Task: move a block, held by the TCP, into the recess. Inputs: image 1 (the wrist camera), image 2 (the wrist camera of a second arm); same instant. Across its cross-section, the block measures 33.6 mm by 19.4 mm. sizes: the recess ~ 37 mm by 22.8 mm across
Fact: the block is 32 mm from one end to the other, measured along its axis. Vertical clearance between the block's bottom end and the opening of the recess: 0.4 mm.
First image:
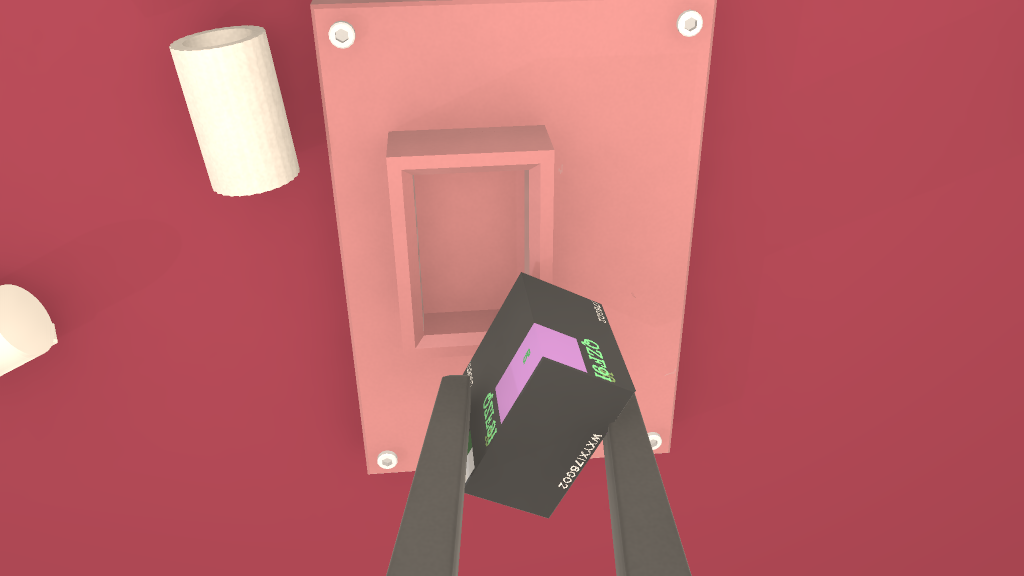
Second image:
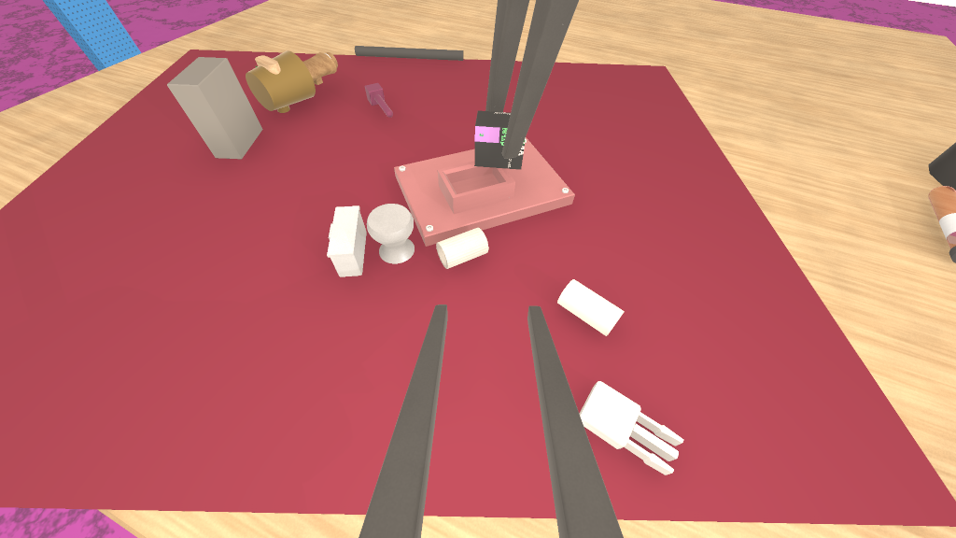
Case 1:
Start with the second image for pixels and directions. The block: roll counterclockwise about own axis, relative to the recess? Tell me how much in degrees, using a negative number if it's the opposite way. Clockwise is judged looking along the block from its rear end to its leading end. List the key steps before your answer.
Across its leading end, its midline runs from (475, 158) to (521, 161)
Matched to the recess, that would run from (477, 165) to (518, 155)
So it's rolled about 28° clockwise
Final answer: -28
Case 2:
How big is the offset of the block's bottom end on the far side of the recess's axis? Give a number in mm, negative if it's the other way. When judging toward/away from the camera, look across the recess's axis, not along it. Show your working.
The second image: leading end at (498, 160), recess at (476, 175)
The first image: leading end at (524, 349), recess at (474, 261)
Let g be the gap along the axis, d the offset away from the second image's camera, and s the offset to the right in the second image
s ≈ 15.5 mm
In the second image it looks 11.6 mm out along the axis: 0.79 g + 0.62 d - 0.02 s = 11.6
In the first image it looks 8.5 mm across the axis (right is positive): 0.87 d - 0.5 s = 8.5
Solving: g = 0.4 mm, d = 18.7 mm
Final answer: 18.7
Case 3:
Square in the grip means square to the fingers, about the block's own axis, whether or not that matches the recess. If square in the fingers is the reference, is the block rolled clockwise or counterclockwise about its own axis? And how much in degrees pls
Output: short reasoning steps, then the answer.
Across its leading end, its midline runs from (475, 158) to (521, 161)
Square in the fingers, that would run from (477, 164) to (519, 155)
So it's rolled about 27° clockwise
Final answer: Clockwise, 27°
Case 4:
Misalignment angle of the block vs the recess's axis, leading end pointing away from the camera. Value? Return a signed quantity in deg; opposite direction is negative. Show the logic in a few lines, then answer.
Leading end at (498, 160)
30 mm back along its center line: (501, 121)
If it were straight, that would be at (501, 122)
The difference has a component of 0.4 px away from the camera
At about 0.82 px/mm, that's 0.4 / 0.82 = 0.5 mm
Its rear end leans asin(0.5 / 30) = 1° that way, so its leading end points towards the camera
Final answer: -1
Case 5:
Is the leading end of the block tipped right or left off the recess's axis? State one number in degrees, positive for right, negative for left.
0
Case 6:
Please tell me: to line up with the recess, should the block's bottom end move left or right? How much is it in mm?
Left, 15.5 mm
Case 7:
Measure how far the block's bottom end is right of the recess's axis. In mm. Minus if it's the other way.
15.5
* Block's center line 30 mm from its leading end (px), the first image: (544, 438)
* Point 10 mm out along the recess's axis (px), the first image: (477, 284)
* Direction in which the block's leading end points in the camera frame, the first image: [-0.11, -0.49, 0.86]
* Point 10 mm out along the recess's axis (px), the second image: (476, 163)
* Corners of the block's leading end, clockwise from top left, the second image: (476, 150), (521, 154), (521, 169), (474, 166)
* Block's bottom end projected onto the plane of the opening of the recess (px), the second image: (498, 160)
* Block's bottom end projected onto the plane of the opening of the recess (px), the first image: (524, 348)
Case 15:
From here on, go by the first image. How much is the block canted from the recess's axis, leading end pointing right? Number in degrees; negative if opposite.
-1
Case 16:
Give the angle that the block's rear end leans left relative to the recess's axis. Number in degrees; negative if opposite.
-1
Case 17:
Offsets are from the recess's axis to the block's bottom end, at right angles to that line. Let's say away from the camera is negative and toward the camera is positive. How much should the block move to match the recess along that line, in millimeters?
+23.2 mm
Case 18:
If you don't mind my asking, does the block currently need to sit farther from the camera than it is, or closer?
closer
